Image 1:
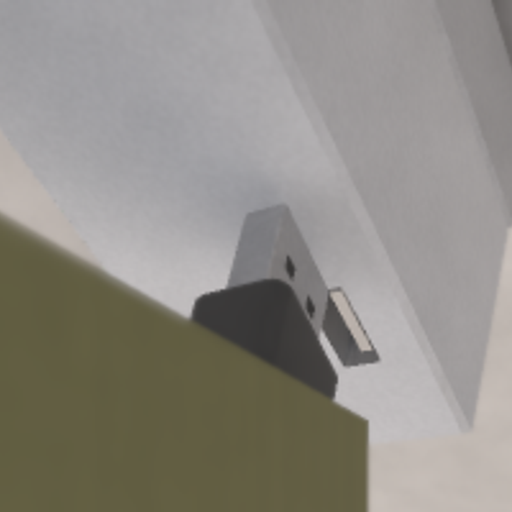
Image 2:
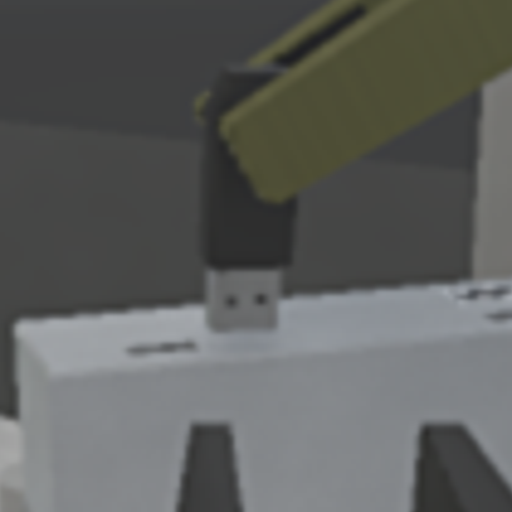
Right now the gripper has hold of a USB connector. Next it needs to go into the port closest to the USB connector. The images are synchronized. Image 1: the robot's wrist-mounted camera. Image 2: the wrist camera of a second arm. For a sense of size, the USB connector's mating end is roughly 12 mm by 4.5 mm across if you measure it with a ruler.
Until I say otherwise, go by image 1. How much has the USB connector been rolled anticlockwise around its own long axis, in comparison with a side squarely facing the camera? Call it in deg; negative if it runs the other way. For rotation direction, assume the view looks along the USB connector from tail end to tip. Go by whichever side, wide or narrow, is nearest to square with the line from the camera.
33
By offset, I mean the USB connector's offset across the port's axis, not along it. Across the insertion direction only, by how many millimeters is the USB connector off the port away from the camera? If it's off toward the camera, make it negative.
-11.9 mm
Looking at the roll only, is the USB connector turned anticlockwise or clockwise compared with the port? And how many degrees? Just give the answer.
2 deg clockwise
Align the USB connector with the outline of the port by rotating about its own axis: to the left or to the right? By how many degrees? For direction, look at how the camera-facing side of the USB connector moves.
2 deg left
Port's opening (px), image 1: [342, 329]
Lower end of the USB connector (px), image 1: [288, 253]
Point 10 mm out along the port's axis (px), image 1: [324, 398]
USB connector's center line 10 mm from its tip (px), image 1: [272, 324]
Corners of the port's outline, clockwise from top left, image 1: [301, 294], [341, 286], [382, 361], [344, 367]
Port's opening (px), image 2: [162, 348]
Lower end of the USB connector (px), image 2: [241, 327]
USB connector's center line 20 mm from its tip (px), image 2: [247, 216]
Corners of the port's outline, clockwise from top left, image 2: [124, 347], [192, 341], [200, 349], [130, 355]
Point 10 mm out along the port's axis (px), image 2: [161, 292]
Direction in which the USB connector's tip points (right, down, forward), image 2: [-0.02, 0.90, 0.43]
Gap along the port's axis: 2.6 mm
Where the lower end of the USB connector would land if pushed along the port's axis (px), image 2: [241, 341]
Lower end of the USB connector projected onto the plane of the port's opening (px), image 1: [294, 234]
